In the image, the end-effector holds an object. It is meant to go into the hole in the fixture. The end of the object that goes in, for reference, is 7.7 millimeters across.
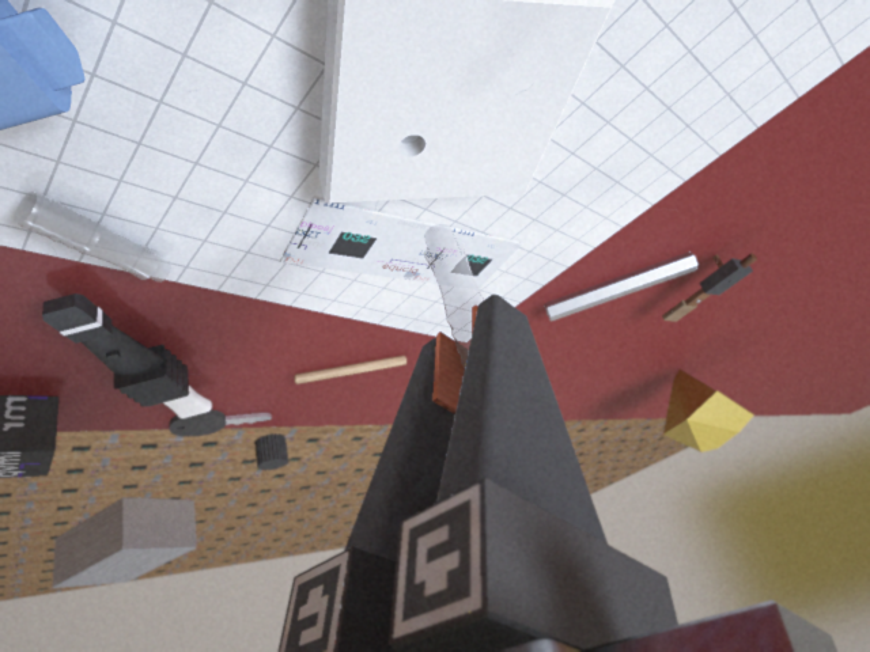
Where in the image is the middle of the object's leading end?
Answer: (438,233)

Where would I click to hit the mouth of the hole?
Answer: (412,146)

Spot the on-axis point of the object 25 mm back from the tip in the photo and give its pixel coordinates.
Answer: (467,312)

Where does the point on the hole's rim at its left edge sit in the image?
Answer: (398,150)

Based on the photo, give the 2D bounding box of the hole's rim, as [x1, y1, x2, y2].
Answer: [398, 134, 425, 156]

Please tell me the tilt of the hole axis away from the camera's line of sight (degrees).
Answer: 44°

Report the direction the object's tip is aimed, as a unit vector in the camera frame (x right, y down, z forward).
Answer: [-0.28, -0.83, 0.48]

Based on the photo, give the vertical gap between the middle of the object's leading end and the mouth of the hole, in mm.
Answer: 30 mm

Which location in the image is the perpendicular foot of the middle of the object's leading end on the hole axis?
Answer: (439,226)

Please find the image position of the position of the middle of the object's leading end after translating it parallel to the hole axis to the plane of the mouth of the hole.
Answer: (411,153)

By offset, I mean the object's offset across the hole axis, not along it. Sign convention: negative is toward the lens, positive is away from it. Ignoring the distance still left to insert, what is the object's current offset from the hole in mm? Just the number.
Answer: 3

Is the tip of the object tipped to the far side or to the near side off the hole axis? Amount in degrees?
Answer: 0°

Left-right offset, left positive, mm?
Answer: 1 mm

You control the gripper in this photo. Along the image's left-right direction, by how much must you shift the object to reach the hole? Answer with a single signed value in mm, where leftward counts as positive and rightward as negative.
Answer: -1 mm
